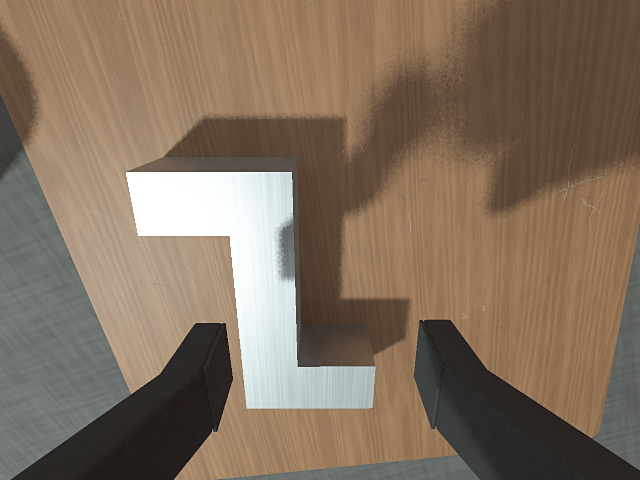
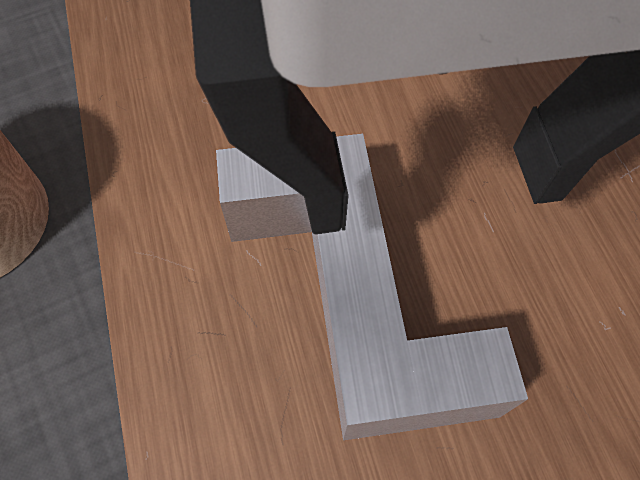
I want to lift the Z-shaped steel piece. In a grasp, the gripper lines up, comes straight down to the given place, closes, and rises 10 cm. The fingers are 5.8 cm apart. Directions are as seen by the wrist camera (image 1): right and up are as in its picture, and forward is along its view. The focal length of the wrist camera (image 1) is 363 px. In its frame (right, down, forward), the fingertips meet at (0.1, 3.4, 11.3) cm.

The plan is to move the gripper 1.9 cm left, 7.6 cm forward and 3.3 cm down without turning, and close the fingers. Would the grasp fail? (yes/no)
yes

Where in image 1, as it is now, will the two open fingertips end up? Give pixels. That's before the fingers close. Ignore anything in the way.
(228, 370) and (340, 368)

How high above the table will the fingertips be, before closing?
0.9 cm

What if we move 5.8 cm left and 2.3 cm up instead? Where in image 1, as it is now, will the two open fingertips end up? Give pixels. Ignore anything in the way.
(42, 278) and (228, 275)

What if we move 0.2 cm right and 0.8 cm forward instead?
(240, 344) and (414, 341)

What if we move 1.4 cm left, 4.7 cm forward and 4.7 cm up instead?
(223, 212) and (355, 210)

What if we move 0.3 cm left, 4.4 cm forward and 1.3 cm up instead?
(248, 289) and (381, 287)
